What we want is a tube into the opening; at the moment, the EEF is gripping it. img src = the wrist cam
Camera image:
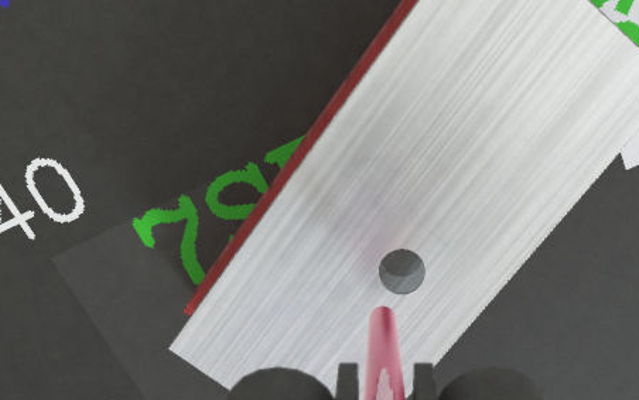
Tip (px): (382, 319)
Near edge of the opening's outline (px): (401, 249)
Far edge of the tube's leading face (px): (383, 333)
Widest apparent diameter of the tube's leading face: 28 px
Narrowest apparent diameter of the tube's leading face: 27 px
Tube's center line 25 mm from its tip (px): (383, 345)
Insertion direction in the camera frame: [0.00, -0.37, 0.93]
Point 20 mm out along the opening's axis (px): (403, 296)
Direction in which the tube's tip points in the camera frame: [-0.01, -0.25, 0.97]
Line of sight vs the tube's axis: 11 degrees

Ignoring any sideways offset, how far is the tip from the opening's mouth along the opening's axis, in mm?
Can't tell exactly from nearly end-on: probably 12 to 31 mm. A side view would help.
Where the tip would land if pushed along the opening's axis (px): (382, 298)

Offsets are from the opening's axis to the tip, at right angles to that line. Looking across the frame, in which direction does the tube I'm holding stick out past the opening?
To the left.

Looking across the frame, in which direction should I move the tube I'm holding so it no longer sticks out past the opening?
To the right.

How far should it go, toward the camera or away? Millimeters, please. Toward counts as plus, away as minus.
+6 mm

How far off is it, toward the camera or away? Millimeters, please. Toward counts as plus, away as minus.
-6 mm

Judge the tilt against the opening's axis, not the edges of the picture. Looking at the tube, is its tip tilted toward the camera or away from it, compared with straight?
away

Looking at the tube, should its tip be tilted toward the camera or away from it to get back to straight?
toward
